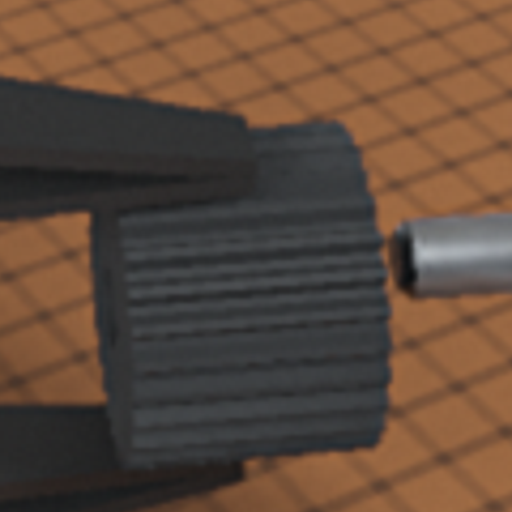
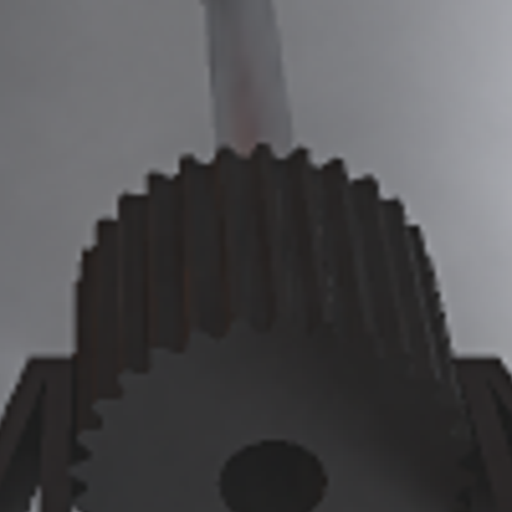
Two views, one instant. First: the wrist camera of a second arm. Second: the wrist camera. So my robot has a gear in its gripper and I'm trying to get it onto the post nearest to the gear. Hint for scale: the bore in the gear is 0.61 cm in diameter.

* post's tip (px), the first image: (394, 260)
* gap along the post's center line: 0.003 m
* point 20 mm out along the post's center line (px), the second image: (291, 460)
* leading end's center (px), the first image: (352, 283)
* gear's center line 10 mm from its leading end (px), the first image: (212, 294)
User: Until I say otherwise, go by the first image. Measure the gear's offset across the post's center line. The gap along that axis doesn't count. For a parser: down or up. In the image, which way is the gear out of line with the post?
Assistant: down
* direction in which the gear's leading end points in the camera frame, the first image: [1.00, -0.07, 0.05]
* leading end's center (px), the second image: (254, 295)
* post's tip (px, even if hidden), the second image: (268, 255)
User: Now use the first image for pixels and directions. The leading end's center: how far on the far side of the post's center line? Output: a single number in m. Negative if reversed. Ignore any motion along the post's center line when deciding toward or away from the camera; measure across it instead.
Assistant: 0.000
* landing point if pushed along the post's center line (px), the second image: (251, 267)
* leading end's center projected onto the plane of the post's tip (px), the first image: (396, 280)
